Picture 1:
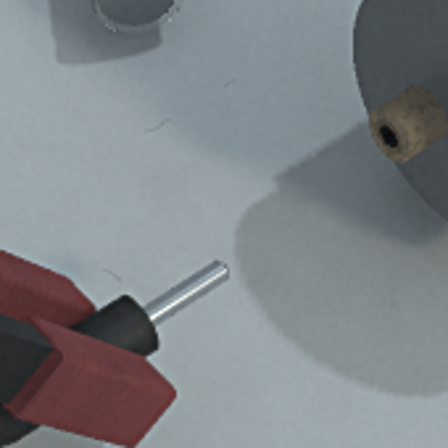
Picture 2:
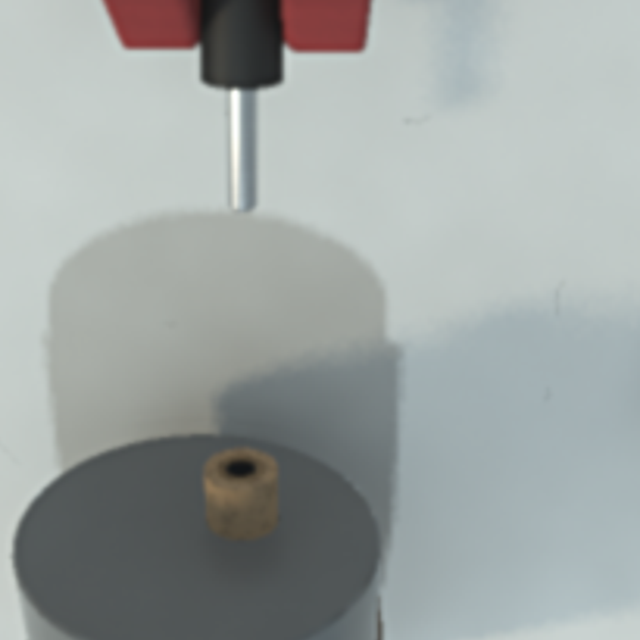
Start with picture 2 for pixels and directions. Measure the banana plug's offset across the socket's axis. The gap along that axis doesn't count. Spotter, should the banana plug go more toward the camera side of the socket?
Yes
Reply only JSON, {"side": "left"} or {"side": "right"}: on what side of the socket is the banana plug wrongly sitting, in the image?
{"side": "right"}
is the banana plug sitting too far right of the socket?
yes
